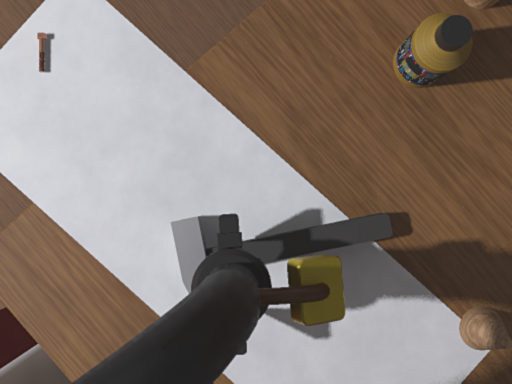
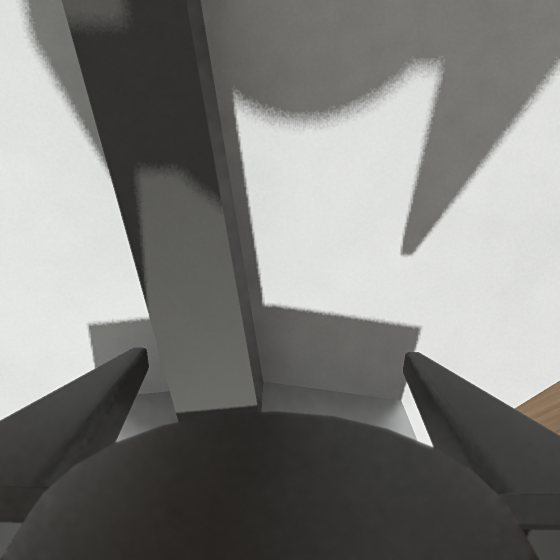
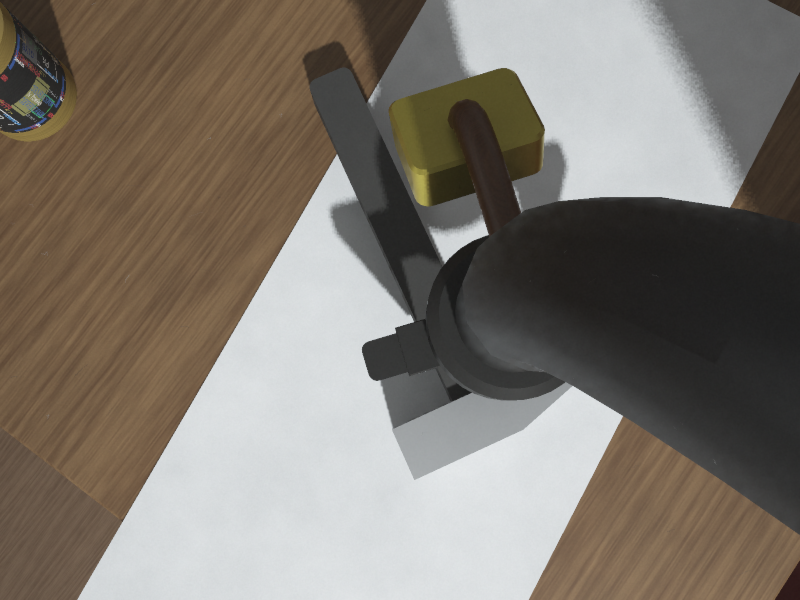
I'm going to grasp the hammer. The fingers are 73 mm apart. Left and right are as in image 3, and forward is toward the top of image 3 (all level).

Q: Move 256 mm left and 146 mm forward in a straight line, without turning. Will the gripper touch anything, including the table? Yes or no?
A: Yes
